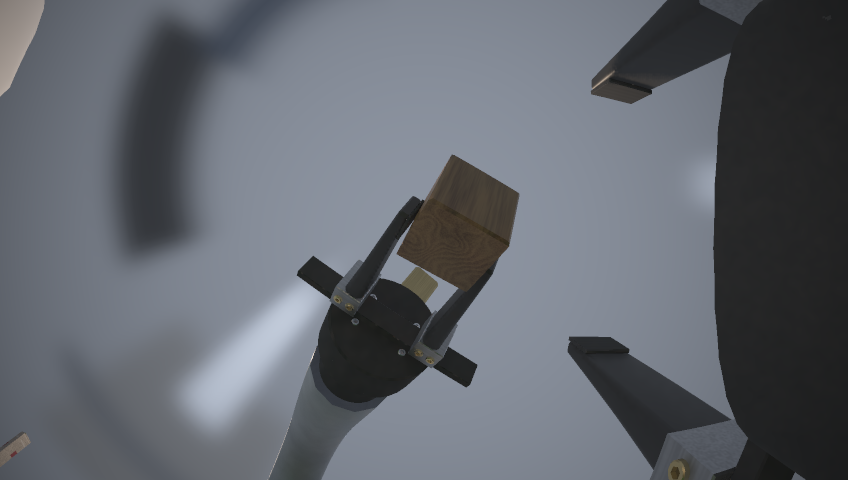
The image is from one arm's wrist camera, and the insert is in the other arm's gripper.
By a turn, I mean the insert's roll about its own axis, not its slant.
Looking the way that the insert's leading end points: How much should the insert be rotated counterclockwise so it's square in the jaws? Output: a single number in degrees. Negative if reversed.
7

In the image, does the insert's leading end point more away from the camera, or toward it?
Toward

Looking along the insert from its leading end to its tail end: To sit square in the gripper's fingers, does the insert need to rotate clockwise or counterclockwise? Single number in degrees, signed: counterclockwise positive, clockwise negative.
-7

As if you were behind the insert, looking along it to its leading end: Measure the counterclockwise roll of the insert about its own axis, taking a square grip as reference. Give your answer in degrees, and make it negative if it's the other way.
-7
